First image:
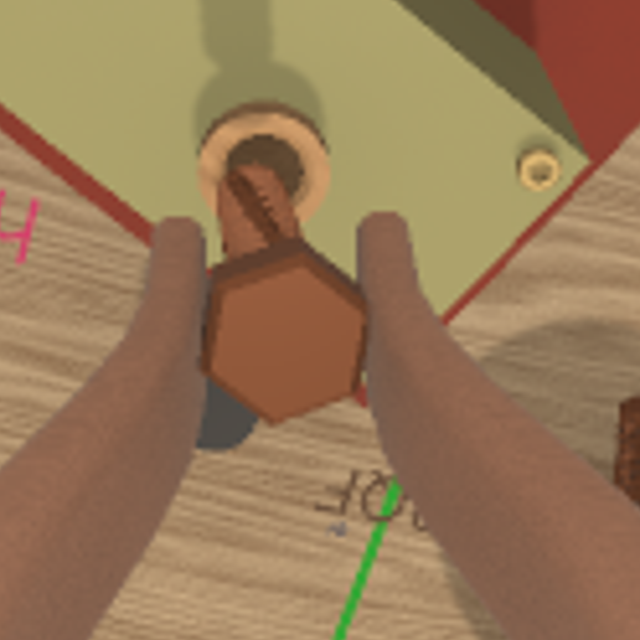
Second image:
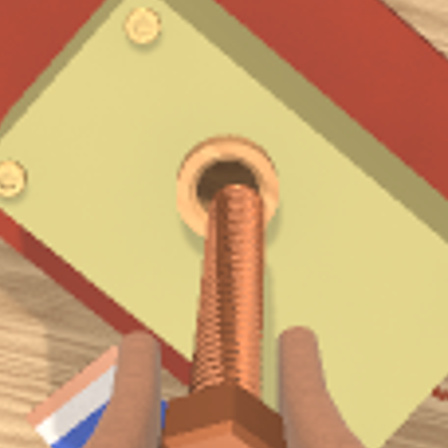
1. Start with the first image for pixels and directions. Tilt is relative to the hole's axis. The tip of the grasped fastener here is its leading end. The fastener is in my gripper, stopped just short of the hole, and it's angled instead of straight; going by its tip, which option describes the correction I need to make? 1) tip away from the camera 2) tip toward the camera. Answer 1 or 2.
2

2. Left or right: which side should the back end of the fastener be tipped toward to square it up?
Left

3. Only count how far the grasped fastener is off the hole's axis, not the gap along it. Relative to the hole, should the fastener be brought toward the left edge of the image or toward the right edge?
It should be brought toward the right edge.
